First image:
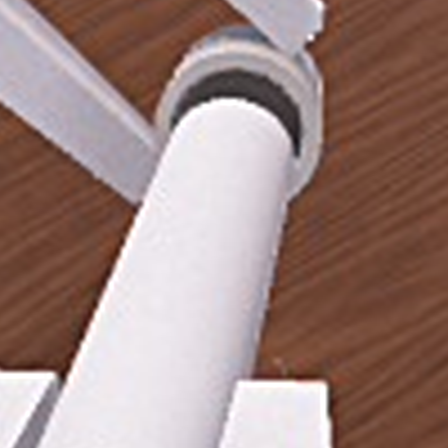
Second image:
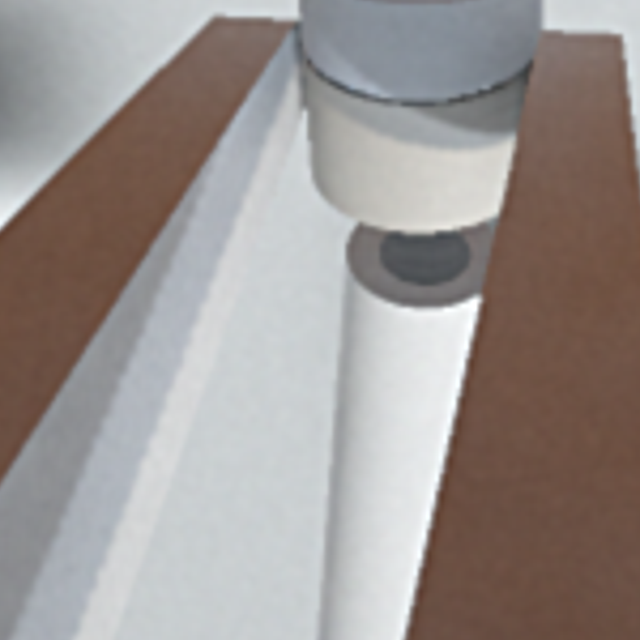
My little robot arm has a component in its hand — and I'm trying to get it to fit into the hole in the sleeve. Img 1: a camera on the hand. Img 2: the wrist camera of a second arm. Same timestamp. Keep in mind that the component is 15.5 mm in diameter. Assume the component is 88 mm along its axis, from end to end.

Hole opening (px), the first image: (238, 135)
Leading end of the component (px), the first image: (231, 159)
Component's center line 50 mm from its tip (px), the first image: (178, 330)
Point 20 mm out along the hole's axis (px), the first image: (227, 170)
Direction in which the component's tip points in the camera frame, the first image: [-0.04, -0.44, 0.90]
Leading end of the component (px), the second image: (425, 252)
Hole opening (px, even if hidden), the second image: (426, 159)
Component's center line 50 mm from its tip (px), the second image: (390, 562)
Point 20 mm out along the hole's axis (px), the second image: (429, 315)
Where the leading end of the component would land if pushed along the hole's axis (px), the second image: (423, 156)
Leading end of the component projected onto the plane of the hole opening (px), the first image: (238, 139)
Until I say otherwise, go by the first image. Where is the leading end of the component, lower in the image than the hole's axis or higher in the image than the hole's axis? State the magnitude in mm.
Lower, 0.5 mm
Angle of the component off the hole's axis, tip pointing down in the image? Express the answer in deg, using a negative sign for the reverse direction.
-6.2
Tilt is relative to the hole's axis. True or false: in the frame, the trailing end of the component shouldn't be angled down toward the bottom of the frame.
True
